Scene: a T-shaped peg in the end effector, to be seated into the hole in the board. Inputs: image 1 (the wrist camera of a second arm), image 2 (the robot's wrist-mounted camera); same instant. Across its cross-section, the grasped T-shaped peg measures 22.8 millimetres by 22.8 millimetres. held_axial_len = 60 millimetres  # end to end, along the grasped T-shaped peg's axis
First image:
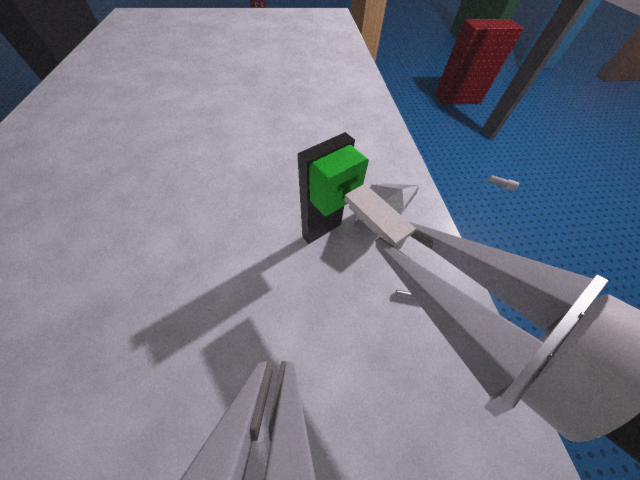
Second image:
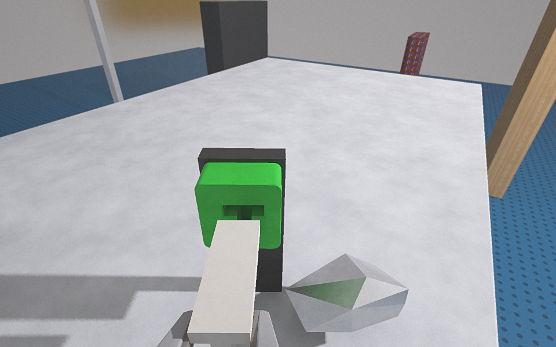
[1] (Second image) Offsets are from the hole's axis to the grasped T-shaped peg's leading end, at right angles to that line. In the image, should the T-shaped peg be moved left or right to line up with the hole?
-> Right
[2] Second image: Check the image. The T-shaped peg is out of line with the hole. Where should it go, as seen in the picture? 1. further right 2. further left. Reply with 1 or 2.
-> 1
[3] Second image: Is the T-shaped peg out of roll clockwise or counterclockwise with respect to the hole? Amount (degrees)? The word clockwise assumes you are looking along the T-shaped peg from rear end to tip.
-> counterclockwise, 1°
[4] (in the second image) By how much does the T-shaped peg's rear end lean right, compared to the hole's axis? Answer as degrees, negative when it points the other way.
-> 0
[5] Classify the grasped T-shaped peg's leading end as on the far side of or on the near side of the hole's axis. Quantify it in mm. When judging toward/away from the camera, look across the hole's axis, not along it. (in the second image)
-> far side, 0.9 mm
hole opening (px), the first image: (347, 189)
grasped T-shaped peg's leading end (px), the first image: (353, 197)
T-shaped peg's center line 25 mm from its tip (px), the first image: (372, 215)
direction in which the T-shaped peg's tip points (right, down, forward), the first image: [-0.59, -0.68, 0.43]
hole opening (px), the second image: (244, 221)
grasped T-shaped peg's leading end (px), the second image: (240, 235)
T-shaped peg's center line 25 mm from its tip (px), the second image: (234, 272)
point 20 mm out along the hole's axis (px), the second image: (240, 247)
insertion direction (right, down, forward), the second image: [0.00, -0.53, 0.85]
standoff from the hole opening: 10.7 mm
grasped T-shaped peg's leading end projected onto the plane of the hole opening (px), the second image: (242, 222)
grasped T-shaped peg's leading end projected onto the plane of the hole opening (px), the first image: (346, 190)
